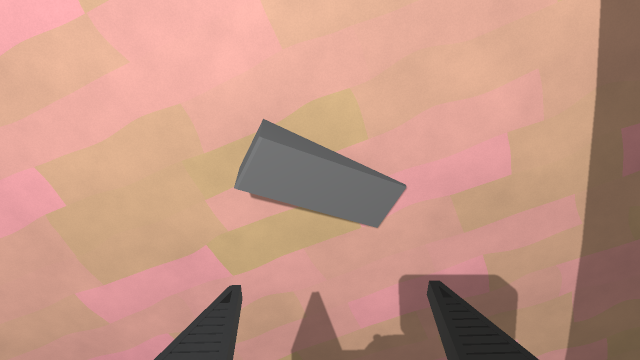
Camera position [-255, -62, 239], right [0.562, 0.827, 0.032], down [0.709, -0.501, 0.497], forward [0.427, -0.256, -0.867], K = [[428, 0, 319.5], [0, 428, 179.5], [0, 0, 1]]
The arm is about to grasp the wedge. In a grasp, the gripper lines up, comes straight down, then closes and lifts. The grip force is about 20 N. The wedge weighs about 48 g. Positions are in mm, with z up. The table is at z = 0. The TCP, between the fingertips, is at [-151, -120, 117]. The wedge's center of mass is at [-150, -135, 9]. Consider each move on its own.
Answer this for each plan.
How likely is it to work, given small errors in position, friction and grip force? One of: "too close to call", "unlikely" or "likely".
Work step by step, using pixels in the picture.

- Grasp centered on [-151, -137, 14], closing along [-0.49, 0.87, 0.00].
Open fingertips: [277, 223] and [327, 129]
Their height above the table: 14 mm
Way in: clear.
The fingers overlap it by 5 mm from their tips.
Width at the pads: 36 mm
Once gripped, the pads press on it head-on.
Weight: about 48 g
Center of mass: [305, 174], 3 mm horizontally from the middle of where it's gripped
The pads can hold that.
Answer: likely

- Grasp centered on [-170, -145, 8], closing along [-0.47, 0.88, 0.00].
Open fingertips: [248, 203] and [297, 107]
Their height above the table: 8 mm
Way in: clear.
The fingers overlap it by 16 mm from their tips.
Width at the pads: 36 mm
Once gripped, the pads press on it head-on.
Weight: about 48 g
Center of mass: [305, 174], 23 mm horizontally from the middle of where it's gripped
The pads can hold that.
Answer: likely

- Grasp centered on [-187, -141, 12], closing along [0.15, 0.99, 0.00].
Open fingertips: [205, 160] and [315, 110]
Their height above the table: 12 mm
Way in: clear.
The fingers overlap it by 14 mm from their tips.
They only catch its edge, so the first finger pushes it aside.
Answer: unlikely

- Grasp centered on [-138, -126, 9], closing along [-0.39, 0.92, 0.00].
Open fingertips: [297, 221] and [361, 135]
Their height above the table: 9 mm
Way in: clear.
The fingers overlap it by 6 mm from their tips.
Width at the pads: 36 mm
Once gripped, the pads press on it about 5° from head-on.
Weight: about 48 g
Center of mass: [305, 174], 14 mm horizontally from the middle of where it's gripped
The pads can hold that.
Answer: likely

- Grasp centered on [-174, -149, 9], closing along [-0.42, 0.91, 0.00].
Open fingertips: [236, 202] and [291, 108]
Their height above the table: 9 mm
Way in: clear.
The fingers overlap it by 16 mm from their tips.
Width at the pads: 36 mm
Once gripped, the pads press on it about 5° from head-on.
Weight: about 48 g
Center of mass: [305, 174], 28 mm horizontally from the middle of where it's gripped
The pads can hold that.
Answer: likely

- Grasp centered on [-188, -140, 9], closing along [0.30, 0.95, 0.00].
Open fingertips: [202, 149] and [319, 115]
Their height above the table: 9 mm
Way in: clear.
The fingers overlap it by 17 mm from their tips.
They meet a corner or a slope.
That's too steep for friction to hold.
Answer: unlikely

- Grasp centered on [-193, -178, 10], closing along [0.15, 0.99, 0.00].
Open fingertips: [154, 184] and [257, 136]
Their height above the table: 10 mm
Way in: a finger hits the wedge at [257, 139].
Answer: unlikely

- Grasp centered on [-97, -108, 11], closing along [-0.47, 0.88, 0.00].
Open fingertips: [358, 253] and [417, 170]
Their height above the table: 11 mm
Way in: clear.
Between the pads: nothing. They close 6 mm short of it.
Answer: unlikely
